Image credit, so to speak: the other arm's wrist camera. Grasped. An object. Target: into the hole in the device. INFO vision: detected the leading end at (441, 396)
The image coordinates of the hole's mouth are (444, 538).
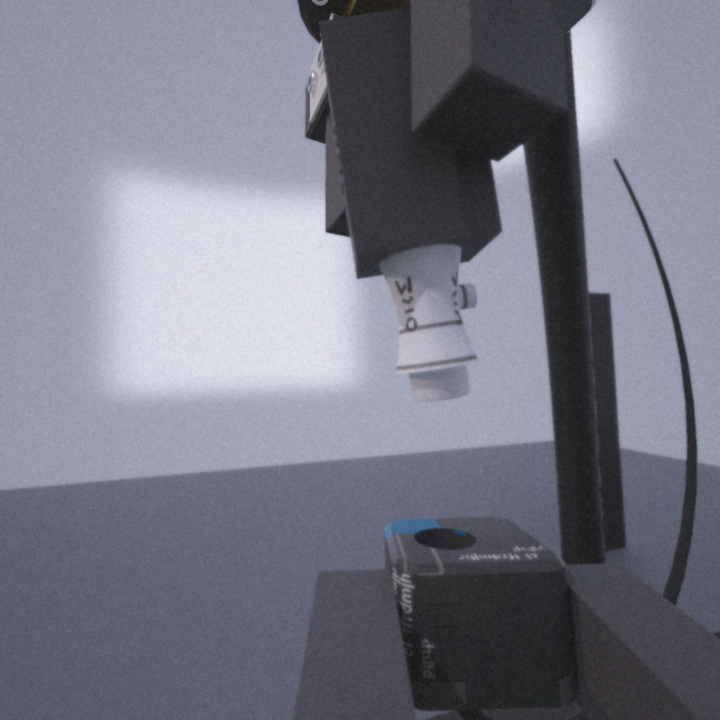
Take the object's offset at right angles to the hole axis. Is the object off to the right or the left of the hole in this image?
The right
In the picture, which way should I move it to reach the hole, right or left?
left
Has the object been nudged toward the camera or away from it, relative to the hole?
Toward it
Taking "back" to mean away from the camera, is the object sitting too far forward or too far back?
too far forward
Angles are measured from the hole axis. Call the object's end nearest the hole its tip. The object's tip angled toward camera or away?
away
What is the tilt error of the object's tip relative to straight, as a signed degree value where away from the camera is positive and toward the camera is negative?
+9°
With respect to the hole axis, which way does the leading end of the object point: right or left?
right
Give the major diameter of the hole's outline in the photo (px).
63
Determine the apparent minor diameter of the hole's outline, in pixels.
21
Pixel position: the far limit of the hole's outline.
(444, 528)
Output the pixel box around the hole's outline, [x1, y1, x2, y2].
[413, 528, 476, 549]
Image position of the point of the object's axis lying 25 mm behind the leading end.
(422, 277)
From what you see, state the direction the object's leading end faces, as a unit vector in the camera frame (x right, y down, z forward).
[0.15, 0.99, 0.00]
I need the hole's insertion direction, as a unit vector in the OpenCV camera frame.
[0.02, 0.99, -0.13]
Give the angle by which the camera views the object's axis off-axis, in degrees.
83
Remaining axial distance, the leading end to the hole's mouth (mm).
28 mm
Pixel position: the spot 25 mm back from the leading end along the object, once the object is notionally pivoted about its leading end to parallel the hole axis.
(435, 280)
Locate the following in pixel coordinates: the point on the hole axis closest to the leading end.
(438, 397)
